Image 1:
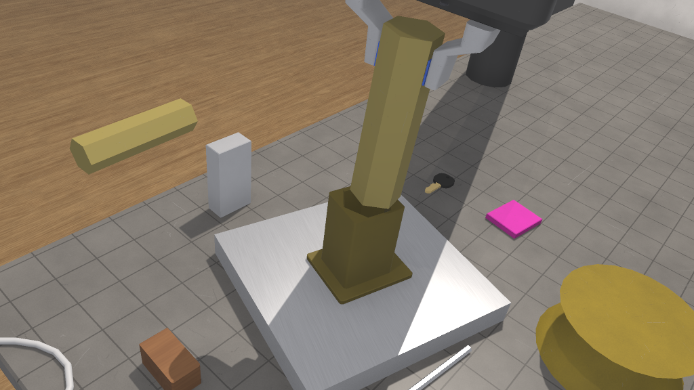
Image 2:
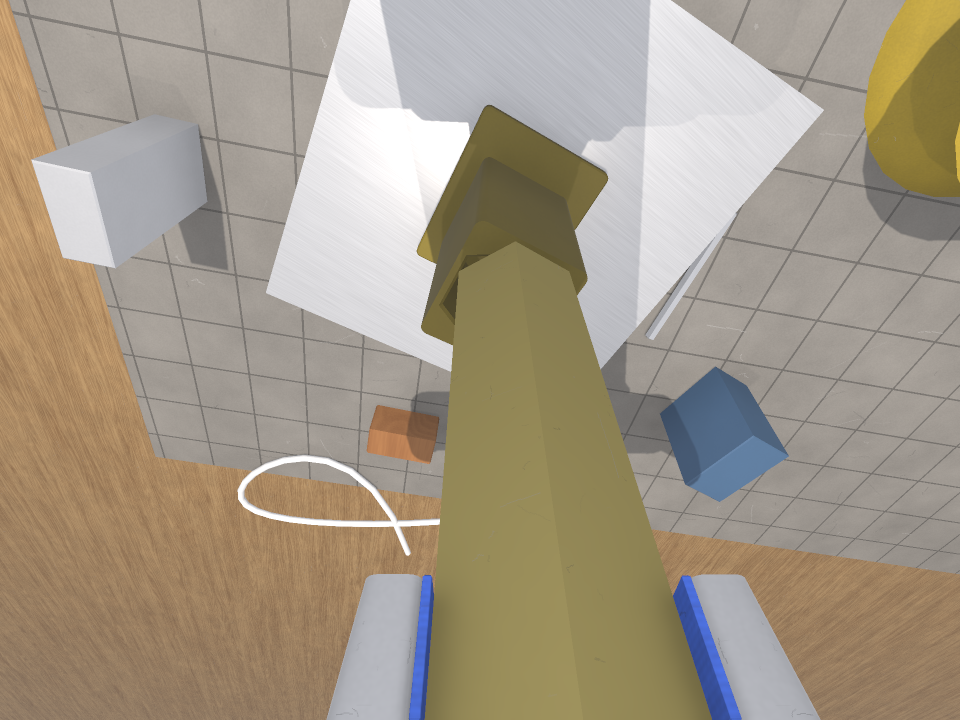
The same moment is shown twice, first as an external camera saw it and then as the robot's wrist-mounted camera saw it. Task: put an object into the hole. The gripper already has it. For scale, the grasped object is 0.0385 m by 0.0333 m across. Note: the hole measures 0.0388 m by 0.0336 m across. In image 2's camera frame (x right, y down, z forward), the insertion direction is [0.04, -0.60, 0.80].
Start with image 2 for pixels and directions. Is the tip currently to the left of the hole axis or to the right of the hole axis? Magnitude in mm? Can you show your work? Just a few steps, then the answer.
Tip at (512, 299), hole at (500, 304)
Gap along the axis ≈ 5.4 mm
Pushed straight in, it lands at (512, 290)
Its miss has a component of 11.7 px to the right
Scale that way ≈ 3.08 px/mm
Offset = 11.7 / 3.08 = 3.8 mm
=> 3.8 mm right
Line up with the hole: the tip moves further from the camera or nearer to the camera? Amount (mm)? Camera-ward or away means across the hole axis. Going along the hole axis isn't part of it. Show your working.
Image 2: tip at (512, 299), hole at (500, 304)
Image 1: tip at (375, 193), hole at (366, 200)
Let g be the gap along the axis, d the offset away from image 2's camera, and s the offset to the right in image 2
s ≈ 3.8 mm
In image 2 it looks -1.6 mm out along the axis: 0.51 g + 0.86 d - 0.02 s = -1.6
In image 1 it looks 6.3 mm out along the axis: 0.79 g - 0.57 d - 0.23 s = 6.3
Solving: g = 5.5 mm, d = -5.0 mm
=> 5.0 mm further
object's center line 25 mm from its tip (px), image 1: (381, 166)
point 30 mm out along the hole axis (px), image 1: (372, 167)
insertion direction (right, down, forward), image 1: [-0.11, 0.79, 0.61]
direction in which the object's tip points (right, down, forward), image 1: [-0.15, 0.77, 0.61]
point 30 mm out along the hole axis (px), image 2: (500, 359)
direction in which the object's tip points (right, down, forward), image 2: [0.00, -0.59, 0.80]
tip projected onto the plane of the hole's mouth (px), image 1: (374, 198)
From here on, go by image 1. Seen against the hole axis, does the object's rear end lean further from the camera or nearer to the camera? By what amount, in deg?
0°
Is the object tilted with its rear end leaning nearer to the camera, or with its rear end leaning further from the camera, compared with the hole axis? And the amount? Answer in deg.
0°
